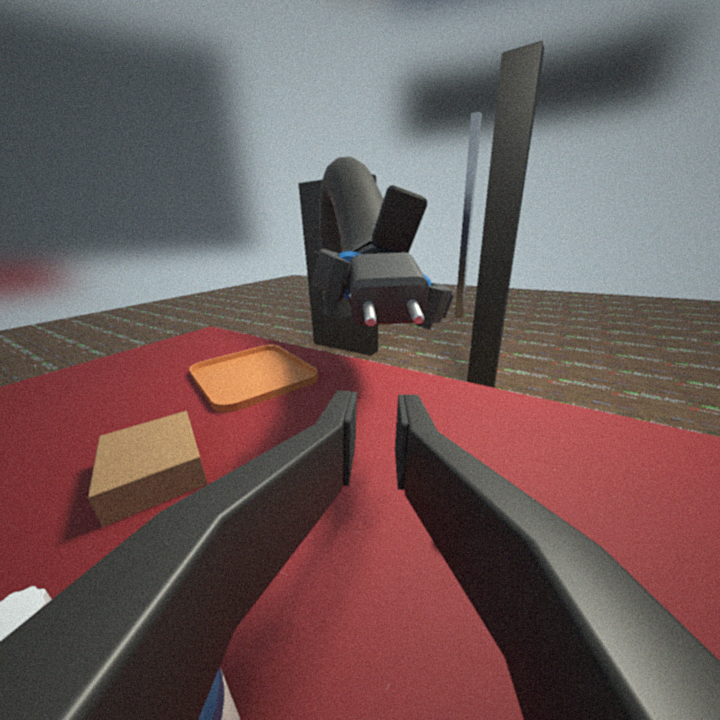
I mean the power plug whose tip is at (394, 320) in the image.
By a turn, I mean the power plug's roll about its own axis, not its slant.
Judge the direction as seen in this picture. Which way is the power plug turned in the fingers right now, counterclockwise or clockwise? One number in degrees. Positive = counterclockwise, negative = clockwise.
16
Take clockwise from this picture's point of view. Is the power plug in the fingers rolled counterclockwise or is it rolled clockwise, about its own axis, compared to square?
counterclockwise
